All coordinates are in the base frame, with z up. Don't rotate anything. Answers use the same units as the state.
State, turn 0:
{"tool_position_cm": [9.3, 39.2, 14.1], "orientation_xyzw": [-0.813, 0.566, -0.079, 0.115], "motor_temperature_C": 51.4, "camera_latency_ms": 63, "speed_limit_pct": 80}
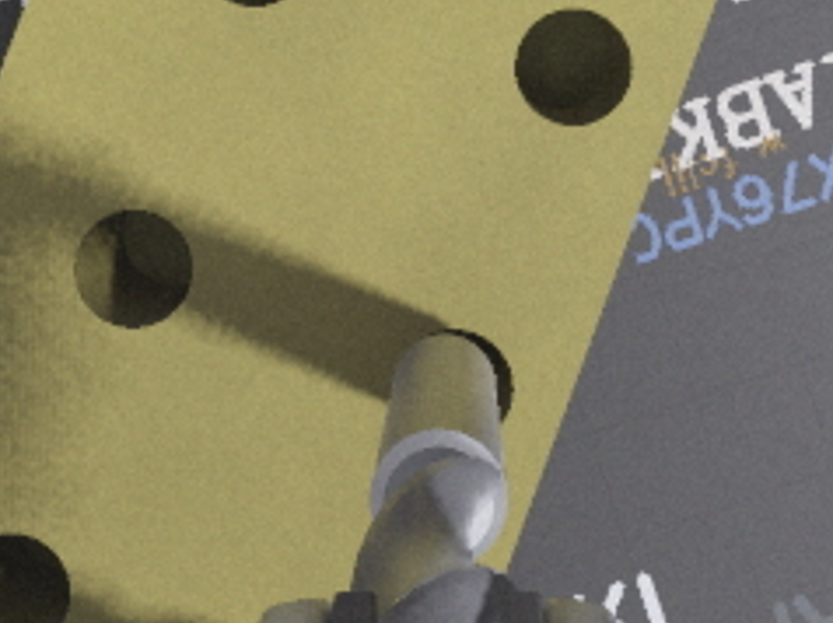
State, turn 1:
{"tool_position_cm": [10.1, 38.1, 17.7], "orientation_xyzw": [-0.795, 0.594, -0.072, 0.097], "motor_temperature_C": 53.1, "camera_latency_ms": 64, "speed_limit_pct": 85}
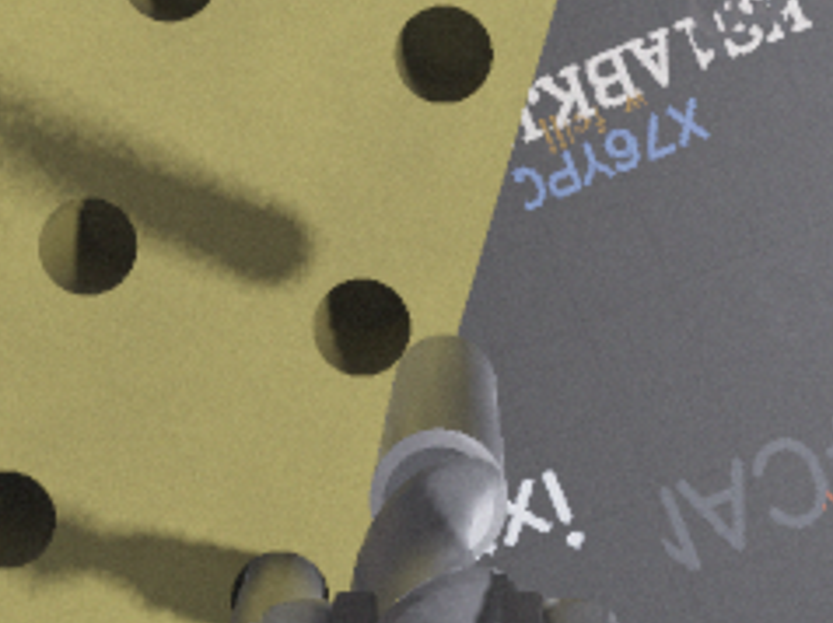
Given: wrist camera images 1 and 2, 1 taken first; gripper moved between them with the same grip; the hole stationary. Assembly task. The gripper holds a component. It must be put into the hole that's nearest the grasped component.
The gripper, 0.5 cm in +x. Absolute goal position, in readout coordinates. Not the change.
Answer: [10.6, 38.1, 17.7]
